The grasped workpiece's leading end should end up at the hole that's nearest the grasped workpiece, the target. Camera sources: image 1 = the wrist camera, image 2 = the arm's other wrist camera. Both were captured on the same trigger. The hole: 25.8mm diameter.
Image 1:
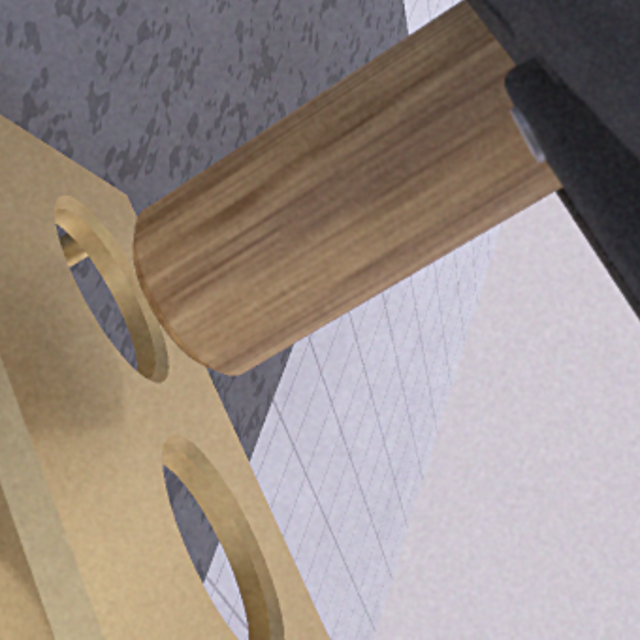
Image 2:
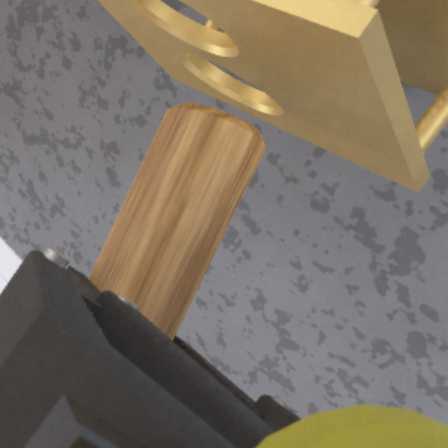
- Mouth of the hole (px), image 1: (113, 286)
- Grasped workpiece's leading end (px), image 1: (182, 296)
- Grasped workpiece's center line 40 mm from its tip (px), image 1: (453, 128)
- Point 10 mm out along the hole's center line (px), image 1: (175, 250)
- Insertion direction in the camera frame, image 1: [-0.85, 0.51, 0.14]
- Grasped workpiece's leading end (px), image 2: (218, 121)
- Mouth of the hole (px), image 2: (229, 84)
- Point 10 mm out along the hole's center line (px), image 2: (204, 121)
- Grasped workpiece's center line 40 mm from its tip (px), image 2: (143, 279)
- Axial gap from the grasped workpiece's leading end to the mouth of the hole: 10 mm
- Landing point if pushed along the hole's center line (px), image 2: (244, 83)
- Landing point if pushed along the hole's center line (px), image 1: (116, 334)
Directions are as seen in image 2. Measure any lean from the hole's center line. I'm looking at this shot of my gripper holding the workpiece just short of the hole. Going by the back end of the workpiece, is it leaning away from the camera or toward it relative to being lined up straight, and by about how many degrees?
Toward the camera, 6.0°
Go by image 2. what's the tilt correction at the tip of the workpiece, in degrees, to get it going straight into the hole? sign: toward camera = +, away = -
+6.0°
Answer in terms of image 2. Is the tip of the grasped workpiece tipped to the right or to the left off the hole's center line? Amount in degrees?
Left, 8.8 deg
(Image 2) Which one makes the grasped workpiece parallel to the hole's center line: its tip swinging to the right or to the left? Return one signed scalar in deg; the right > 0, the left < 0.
8.8
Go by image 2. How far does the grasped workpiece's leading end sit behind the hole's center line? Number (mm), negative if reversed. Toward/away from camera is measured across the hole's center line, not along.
-11
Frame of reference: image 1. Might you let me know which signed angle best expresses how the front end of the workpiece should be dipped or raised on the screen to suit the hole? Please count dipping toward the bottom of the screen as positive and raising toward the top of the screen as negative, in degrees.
-2.1°
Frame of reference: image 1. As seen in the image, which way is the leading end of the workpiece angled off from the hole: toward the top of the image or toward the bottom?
bottom
